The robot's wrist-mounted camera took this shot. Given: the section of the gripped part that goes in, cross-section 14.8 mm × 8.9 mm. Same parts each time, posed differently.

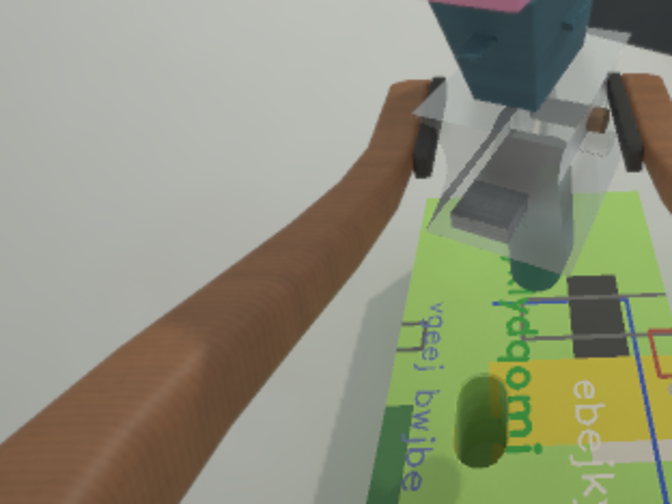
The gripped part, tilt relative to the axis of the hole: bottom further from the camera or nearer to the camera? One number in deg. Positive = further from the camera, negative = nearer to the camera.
0.0
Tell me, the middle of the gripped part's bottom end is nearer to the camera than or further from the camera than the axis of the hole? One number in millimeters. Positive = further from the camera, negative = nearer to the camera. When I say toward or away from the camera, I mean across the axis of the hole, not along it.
7
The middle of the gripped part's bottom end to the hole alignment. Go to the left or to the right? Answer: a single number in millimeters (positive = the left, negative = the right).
12
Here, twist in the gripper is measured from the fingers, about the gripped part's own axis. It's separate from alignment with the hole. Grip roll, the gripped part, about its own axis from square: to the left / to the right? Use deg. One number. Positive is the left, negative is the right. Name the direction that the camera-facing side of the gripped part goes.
24.4
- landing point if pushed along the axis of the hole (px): (546, 371)

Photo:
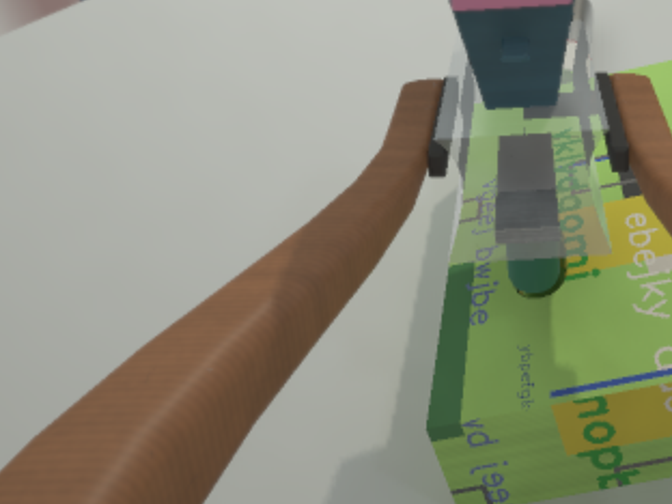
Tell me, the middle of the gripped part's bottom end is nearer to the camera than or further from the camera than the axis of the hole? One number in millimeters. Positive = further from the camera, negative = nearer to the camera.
-2
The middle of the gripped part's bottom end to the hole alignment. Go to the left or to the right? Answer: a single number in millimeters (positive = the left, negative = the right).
-1
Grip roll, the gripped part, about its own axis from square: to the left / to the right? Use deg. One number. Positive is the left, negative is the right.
0.0
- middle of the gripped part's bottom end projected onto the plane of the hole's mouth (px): (536, 267)

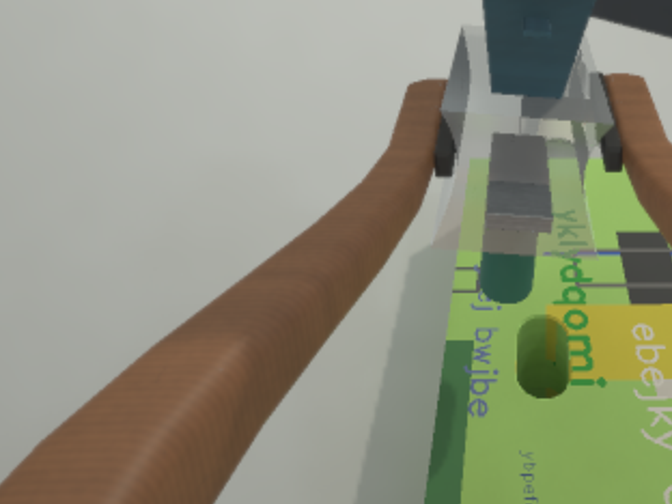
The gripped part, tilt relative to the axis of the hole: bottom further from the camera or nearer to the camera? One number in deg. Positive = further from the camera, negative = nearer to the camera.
-4.8
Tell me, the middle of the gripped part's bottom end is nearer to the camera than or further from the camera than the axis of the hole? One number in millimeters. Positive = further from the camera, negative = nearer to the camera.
1
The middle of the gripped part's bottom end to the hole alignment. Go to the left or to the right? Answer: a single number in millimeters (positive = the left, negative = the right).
-6
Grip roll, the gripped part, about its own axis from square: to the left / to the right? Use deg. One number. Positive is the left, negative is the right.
-0.4
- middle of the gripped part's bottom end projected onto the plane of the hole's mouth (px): (506, 349)

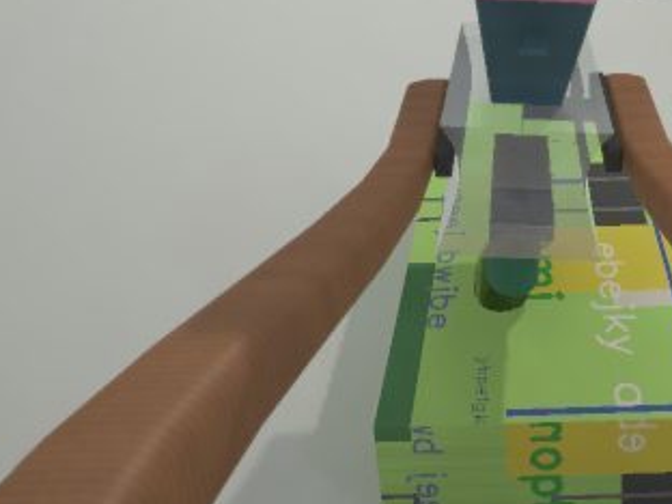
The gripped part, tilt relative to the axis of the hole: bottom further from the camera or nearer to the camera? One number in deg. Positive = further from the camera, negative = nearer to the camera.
-1.4
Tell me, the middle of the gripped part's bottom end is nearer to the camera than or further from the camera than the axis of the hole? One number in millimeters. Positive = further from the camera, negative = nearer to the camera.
-1
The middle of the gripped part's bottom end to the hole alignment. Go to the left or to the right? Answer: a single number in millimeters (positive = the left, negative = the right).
2
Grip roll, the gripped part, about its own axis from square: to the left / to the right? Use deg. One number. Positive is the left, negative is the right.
-0.1
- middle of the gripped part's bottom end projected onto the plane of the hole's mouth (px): (513, 276)

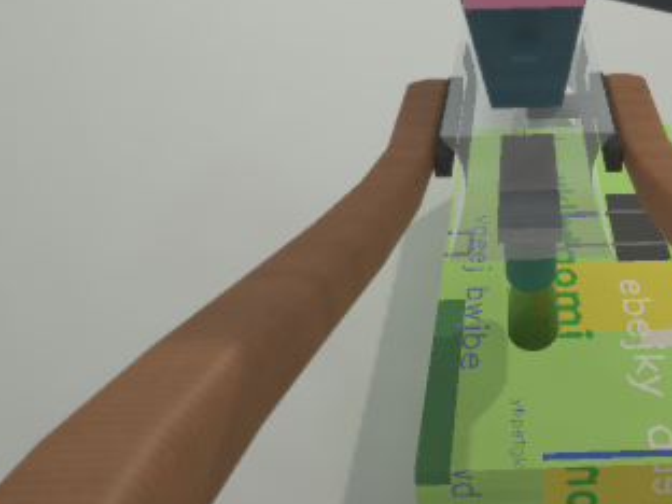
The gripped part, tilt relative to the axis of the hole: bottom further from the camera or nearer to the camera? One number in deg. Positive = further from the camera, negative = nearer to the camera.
0.0
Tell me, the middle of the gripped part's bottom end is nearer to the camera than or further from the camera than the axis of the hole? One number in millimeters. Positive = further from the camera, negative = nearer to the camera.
0
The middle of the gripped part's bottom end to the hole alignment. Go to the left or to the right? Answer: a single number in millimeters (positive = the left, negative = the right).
0
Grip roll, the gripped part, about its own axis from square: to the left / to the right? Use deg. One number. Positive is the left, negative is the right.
0.0
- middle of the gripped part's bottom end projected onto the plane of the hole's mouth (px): (532, 309)

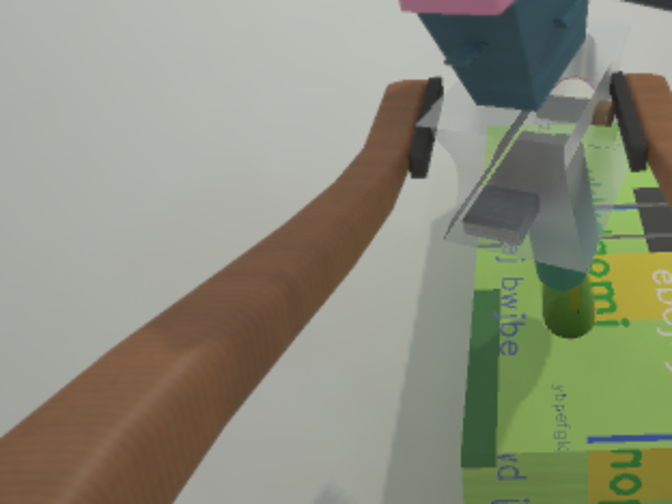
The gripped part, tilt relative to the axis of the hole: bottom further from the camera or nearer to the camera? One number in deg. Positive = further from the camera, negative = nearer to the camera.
1.1
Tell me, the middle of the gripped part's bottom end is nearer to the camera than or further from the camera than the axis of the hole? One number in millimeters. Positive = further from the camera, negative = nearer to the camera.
-2
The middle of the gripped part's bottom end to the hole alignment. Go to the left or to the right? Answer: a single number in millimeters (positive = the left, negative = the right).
0
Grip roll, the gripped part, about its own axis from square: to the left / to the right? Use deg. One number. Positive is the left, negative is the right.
25.1
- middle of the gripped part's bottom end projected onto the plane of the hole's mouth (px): (569, 306)

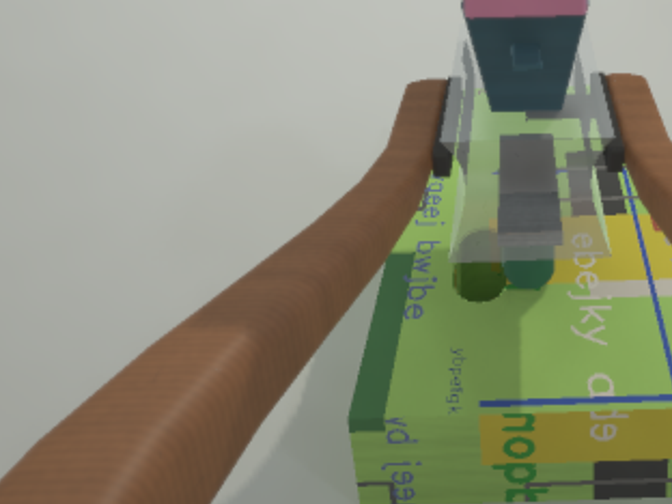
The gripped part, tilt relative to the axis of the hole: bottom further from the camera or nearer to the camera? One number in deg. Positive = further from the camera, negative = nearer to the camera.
-0.1
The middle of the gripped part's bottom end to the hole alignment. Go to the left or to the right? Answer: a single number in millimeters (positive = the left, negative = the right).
8
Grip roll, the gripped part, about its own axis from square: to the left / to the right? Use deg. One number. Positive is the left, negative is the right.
-0.5
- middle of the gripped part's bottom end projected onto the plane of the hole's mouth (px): (528, 260)

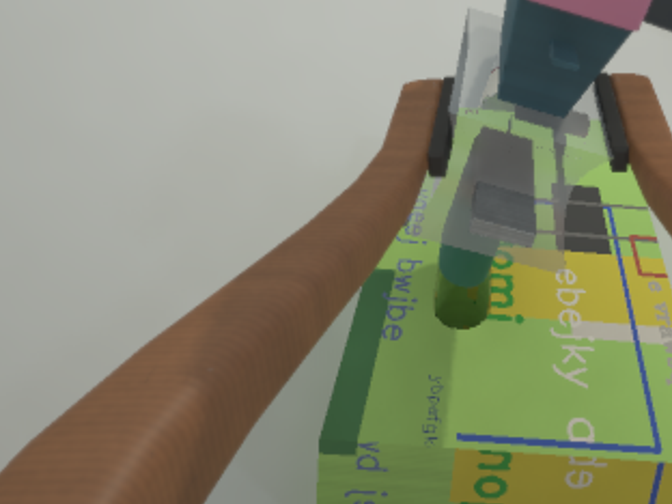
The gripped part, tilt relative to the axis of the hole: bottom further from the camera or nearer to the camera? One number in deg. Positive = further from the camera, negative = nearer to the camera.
-0.2
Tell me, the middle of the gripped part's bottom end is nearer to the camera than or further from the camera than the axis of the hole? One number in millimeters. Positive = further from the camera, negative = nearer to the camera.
2
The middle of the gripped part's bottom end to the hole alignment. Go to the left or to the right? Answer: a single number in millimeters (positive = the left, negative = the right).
-1
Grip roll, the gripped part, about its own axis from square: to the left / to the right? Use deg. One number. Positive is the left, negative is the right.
0.0
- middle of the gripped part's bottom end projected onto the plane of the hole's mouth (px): (461, 277)
